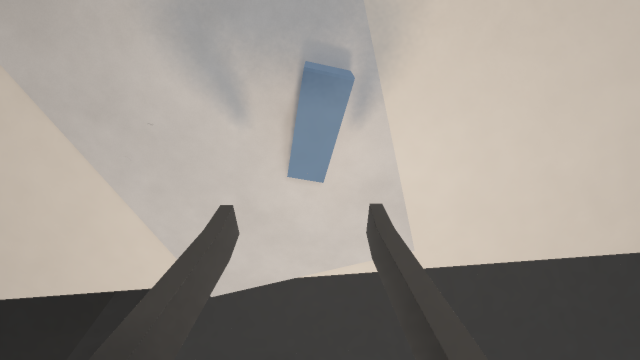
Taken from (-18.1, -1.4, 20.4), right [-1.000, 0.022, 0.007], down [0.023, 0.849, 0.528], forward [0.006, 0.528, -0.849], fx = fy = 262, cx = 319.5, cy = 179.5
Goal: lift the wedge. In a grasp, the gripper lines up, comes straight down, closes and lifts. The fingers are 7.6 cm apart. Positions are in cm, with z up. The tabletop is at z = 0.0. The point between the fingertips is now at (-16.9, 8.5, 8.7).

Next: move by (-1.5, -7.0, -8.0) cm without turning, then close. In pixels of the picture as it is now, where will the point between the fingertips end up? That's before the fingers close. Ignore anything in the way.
(324, 65)

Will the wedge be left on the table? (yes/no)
no
